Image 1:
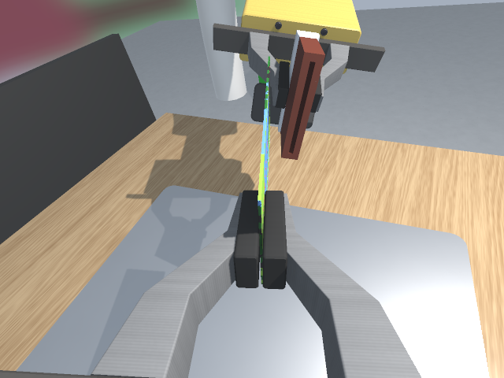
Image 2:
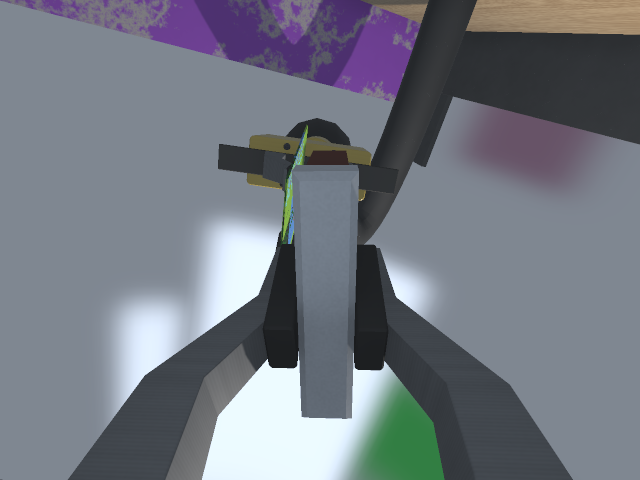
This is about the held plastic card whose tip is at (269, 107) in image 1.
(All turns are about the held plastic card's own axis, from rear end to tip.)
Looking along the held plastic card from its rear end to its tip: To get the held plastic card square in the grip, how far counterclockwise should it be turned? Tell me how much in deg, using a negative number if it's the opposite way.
0
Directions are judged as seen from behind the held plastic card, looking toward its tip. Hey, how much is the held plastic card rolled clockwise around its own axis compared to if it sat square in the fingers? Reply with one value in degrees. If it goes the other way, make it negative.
0
